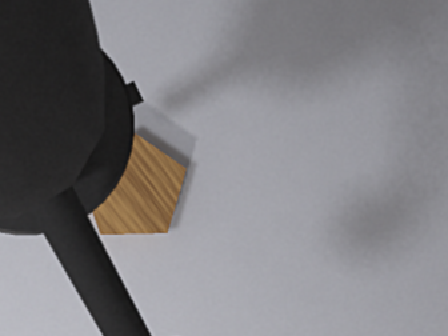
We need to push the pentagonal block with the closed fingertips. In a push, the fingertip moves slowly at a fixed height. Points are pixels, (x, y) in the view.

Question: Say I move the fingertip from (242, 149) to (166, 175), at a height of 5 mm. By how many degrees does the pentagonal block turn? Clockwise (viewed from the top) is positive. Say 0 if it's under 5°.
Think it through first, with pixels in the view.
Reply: In the view, it goes mostly left.
The center of mass is at (132, 187).
The push's line passes through the center of mass.
Pushing left, through the center of mass, slides it with almost no turn.
Answer: 0
